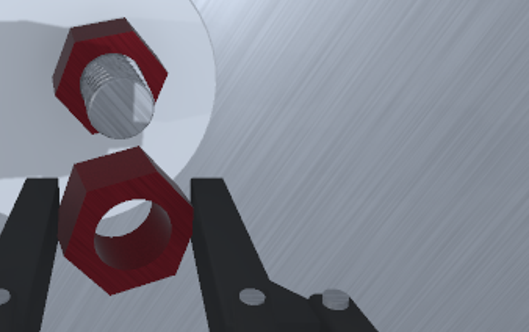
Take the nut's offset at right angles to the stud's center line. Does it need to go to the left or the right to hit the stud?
right

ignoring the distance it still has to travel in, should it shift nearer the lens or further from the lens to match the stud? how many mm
nearer the lens, 20.4 mm

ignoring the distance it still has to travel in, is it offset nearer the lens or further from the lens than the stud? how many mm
further from the lens, 20.4 mm

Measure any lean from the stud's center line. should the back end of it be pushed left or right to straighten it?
left

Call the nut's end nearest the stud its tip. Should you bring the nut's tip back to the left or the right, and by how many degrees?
The right, 7°

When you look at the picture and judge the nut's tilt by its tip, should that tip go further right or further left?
The tip should go further right.
